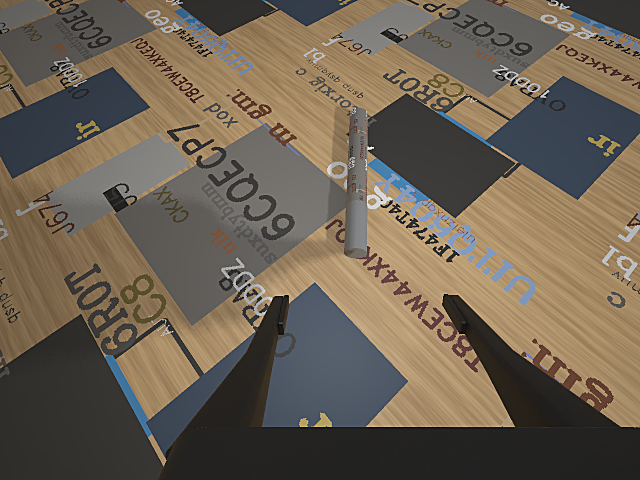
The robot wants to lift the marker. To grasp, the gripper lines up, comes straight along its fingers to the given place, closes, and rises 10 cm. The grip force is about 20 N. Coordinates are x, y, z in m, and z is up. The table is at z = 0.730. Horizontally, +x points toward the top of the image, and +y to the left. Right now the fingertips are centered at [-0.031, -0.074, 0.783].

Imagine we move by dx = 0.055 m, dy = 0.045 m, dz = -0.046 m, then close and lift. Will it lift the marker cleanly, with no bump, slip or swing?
No

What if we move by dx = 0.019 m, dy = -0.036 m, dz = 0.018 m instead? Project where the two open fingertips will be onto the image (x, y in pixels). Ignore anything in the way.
[358, 250] and [519, 248]

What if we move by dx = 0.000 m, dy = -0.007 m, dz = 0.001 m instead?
[301, 299] and [455, 298]

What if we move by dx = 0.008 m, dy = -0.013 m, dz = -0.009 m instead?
[314, 290] and [458, 289]
